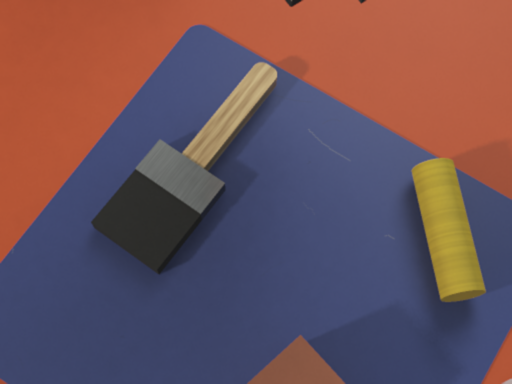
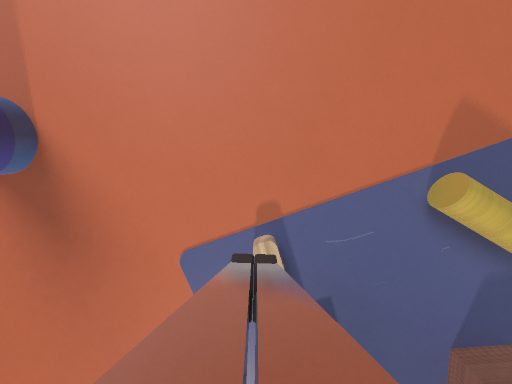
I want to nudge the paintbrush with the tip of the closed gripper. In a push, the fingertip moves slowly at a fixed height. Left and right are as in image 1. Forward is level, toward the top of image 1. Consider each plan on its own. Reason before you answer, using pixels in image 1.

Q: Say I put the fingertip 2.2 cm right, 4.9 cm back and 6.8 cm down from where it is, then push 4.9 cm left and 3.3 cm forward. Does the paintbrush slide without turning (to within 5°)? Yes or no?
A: Center of mass: (185, 173)
Path: (318, 115) to (245, 72)
Looking along the push, its line passes 8.5 cm right of the center of mass.
Pushing on the right turns it counterclockwise.
Answer: No

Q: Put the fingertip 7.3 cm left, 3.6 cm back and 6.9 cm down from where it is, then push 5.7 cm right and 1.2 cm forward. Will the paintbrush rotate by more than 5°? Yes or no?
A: Center of mass: (185, 173)
Path: (179, 96) to (262, 81)
Looking along the push, its line passes 5.7 cm left of the center of mass.
Pushing on the left turns it clockwise.
Answer: Yes

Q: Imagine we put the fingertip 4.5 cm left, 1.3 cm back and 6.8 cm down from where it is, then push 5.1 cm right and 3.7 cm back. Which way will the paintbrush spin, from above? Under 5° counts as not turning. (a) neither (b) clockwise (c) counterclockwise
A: Center of mass: (185, 173)
Path: (220, 66) to (294, 114)
Looking along the push, its line passes 7.7 cm left of the center of mass.
Pushing on the left turns it clockwise.
Answer: b

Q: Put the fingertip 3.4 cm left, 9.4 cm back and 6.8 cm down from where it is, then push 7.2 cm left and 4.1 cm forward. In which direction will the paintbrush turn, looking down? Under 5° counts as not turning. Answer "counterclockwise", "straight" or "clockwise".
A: Center of mass: (185, 173)
Path: (234, 174) to (128, 118)
Looking along the push, its line passes 1.5 cm right of the center of mass.
Pushing on the right turns it counterclockwise.
Answer: counterclockwise
